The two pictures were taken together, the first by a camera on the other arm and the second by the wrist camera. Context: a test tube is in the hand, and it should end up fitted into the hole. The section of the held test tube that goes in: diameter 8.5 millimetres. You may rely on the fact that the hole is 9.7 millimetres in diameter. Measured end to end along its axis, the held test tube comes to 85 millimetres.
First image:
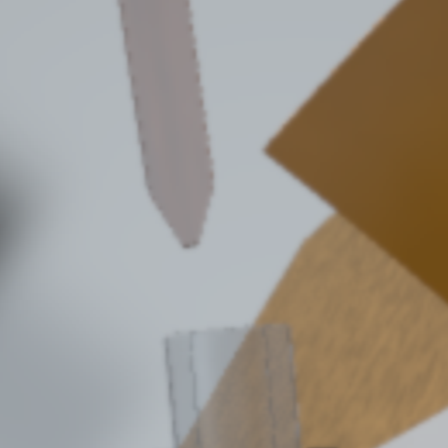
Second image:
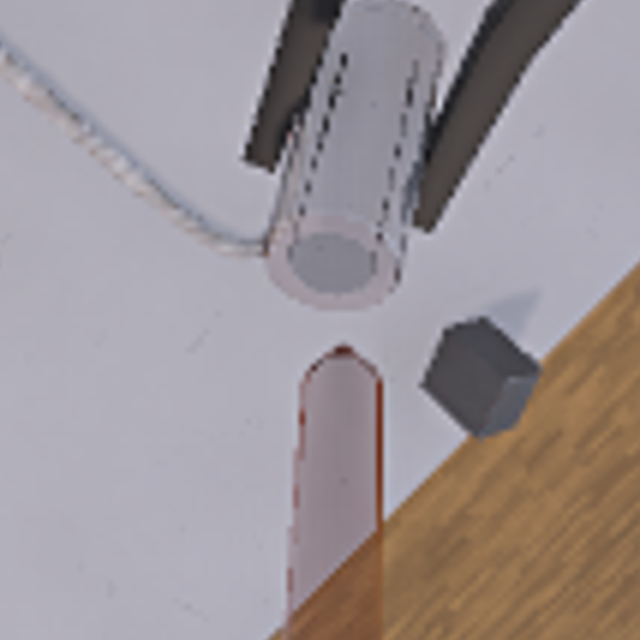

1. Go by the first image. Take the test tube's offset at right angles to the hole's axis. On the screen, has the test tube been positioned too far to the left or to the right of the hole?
It has been positioned too far to the left.
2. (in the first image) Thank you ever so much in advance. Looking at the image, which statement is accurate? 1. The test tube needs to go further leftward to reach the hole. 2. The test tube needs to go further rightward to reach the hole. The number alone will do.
2
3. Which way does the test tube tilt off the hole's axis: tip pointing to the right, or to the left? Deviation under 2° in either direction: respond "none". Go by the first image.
Right
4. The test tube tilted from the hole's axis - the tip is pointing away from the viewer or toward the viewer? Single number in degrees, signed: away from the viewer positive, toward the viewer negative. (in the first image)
17
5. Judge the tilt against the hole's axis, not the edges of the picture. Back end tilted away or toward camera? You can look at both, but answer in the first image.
toward
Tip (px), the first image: [190, 245]
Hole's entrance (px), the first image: [226, 328]
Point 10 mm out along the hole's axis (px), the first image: [219, 250]
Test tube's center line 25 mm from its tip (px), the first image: [161, 51]
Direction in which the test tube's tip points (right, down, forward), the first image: [0.12, 0.91, 0.39]
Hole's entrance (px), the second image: [330, 264]
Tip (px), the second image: [344, 351]
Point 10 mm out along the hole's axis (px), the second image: [316, 326]
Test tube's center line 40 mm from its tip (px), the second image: [334, 580]
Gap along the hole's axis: 11.1 mm
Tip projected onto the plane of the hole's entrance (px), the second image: [359, 282]
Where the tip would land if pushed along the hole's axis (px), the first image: [197, 331]
